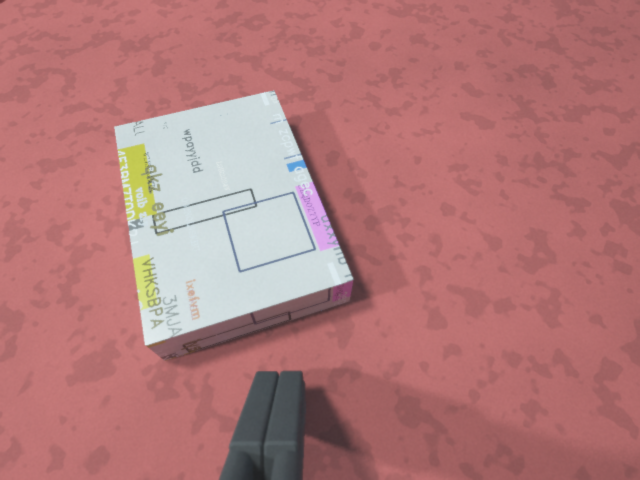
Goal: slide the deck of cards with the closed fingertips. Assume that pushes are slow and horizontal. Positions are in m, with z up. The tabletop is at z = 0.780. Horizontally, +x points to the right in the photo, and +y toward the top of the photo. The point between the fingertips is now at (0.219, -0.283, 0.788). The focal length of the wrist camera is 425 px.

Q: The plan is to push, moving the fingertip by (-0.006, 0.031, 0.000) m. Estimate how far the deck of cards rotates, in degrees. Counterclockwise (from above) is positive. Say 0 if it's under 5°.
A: 0
